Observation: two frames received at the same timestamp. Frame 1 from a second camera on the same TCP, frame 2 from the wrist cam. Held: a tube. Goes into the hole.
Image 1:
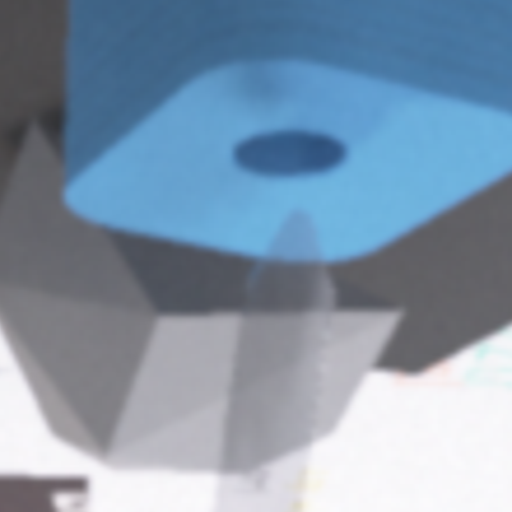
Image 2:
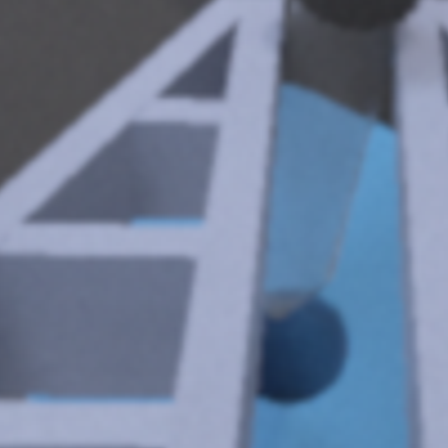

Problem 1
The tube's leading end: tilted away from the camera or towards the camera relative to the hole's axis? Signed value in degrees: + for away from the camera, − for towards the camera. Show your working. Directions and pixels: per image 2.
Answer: If it were straight, the tube would be seen about 28° from end-on
It's seen about 35° from end-on
Its tail end leans 35 - 28 = 7° away from the camera, so its leading end points towards the camera
Final answer: -7

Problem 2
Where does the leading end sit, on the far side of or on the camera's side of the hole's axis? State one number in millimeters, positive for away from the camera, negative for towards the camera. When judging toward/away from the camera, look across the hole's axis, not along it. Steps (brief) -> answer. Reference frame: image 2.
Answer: Image 2: leading end at (276, 308), hole at (288, 345)
Image 1: leading end at (301, 213), hole at (289, 155)
Let g be the gap along the axis, d the offset away from image 2's camera, and s the offset to the right in image 2
s ≈ -1.1 mm
In image 2 it looks 3.3 mm out along the axis: 0.45 g + 0.89 d + 0.01 s = 3.3
In image 1 it looks 5.5 mm out along the axis: 0.91 g + 0.4 d + 0.01 s = 5.5
Solving: g = 5.7 mm, d = 0.8 mm
Final answer: 0.8

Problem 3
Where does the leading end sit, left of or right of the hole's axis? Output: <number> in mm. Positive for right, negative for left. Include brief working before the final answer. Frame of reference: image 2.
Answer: Leading end at (276, 308), hole at (288, 345)
Gap along the axis ≈ 5.7 mm
Pushed straight in, it lands at (276, 338)
Its miss has a component of 11.5 px left
Scale that way ≈ 10.88 px/mm
Offset = 11.5 / 10.88 = 1.1 mm
Final answer: -1.1

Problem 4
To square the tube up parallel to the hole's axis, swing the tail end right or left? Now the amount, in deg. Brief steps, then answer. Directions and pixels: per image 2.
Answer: Leading end at (276, 308)
30 mm back along its center line: (328, 87)
If it were straight, that would be at (271, 119)
The difference has a component of 59.0 px right
At about 12.76 px/mm, that's 59.0 / 12.76 = 4.6 mm
Its tail end leans asin(4.6 / 30) = 9° that way, so its leading end points left
Final answer: Left, 9°

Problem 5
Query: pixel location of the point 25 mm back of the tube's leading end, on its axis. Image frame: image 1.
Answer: (263, 467)

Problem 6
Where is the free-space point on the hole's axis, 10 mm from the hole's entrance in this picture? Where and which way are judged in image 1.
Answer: (290, 252)

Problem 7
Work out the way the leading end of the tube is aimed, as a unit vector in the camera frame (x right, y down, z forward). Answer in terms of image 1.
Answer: [0.15, -0.98, 0.14]

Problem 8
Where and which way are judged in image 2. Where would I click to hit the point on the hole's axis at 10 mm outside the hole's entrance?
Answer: (287, 291)

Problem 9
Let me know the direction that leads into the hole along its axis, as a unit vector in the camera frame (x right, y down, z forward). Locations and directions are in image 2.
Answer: [-0.03, 0.69, 0.72]

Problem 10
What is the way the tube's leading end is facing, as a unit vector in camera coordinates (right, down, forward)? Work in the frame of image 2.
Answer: [-0.17, 0.76, 0.63]

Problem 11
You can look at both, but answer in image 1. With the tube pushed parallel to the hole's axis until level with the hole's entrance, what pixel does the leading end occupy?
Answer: (300, 158)
